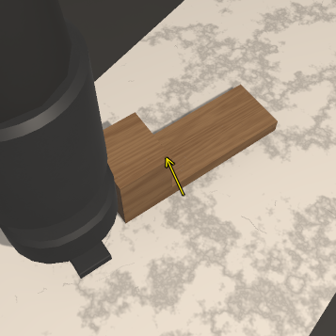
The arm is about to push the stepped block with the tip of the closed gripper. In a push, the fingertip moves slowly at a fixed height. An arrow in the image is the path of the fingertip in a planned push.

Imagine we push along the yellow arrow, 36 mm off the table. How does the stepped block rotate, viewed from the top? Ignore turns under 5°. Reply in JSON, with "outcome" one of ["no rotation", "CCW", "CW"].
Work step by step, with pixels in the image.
The push goes from (183, 194) to (166, 158).
In the image, it goes mostly up.
The center of mass is at (160, 156). Projected to the push's height, it's at (159, 142).
The push's line passes through the center of mass.
Pushing up, through the center of mass, slides it with almost no turn.
Answer: {"outcome": "no rotation"}
